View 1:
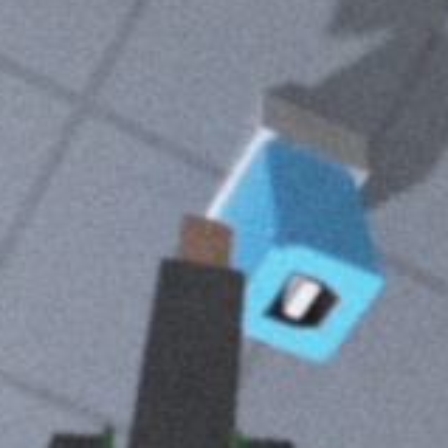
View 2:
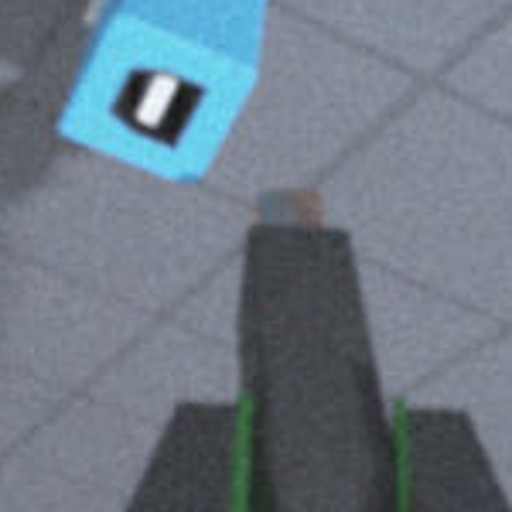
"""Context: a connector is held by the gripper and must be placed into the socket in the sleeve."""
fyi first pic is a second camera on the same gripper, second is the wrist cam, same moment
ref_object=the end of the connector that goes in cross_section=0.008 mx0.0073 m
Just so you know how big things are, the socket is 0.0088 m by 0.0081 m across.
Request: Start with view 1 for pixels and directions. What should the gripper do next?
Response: Tilt the connector's tail end 8° to the right and 4° nearer to the camera, pivoting on its tip. Turn it 19° clockwise, as seen from its tail end. Move the connector 12.8 mm to the right and 15.7 mm further from the camera. Then guide it straight in.
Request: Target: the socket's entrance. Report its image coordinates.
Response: (303, 303)
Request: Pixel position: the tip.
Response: (205, 237)
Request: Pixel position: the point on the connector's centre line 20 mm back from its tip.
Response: (191, 347)
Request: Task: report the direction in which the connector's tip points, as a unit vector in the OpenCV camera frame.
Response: [0.12, -0.55, 0.83]
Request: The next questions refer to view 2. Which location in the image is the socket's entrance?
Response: (155, 104)
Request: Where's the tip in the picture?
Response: (284, 215)
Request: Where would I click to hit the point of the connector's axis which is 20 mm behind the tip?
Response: (298, 325)
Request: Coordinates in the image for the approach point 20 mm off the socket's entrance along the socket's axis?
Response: (128, 216)
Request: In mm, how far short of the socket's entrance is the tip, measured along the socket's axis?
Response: 2.4 mm
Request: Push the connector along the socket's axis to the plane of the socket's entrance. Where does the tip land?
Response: (285, 203)
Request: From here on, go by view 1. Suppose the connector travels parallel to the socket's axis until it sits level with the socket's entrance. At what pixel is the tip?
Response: (204, 227)
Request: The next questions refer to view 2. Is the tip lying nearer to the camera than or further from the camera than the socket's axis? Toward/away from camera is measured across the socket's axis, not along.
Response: further
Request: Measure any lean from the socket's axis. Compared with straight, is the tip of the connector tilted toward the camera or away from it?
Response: The tip is tilted 6° away from the camera.
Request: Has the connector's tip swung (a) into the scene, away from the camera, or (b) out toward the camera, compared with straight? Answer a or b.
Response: a
